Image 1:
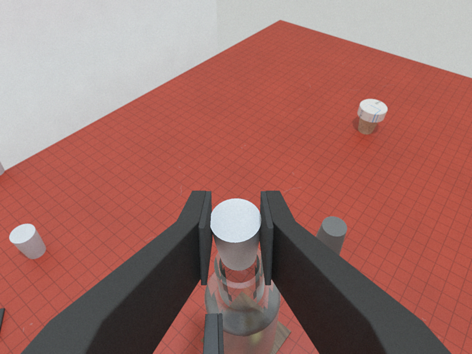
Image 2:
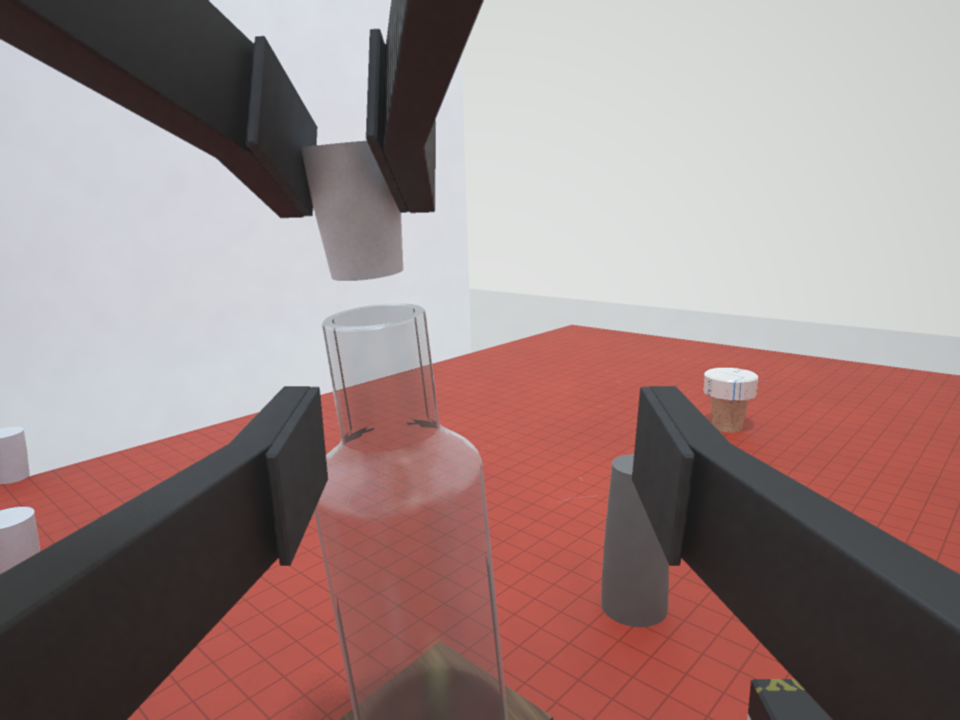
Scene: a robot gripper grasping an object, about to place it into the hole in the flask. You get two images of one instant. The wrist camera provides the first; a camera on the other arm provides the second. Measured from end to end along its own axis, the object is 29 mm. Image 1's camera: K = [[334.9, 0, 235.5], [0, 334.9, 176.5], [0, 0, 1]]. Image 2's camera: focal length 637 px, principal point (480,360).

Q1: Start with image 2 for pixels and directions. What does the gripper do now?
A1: It's lined up and straight, so guide it straight in.
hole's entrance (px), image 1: (239,263)
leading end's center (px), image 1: (238,253)
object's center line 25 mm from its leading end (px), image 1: (235,224)
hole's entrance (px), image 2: (373,315)
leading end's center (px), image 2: (367,273)
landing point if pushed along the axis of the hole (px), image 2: (373,315)
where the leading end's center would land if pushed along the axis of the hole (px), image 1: (239,263)
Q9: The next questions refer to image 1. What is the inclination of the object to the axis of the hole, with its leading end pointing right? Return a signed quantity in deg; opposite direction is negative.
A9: 0
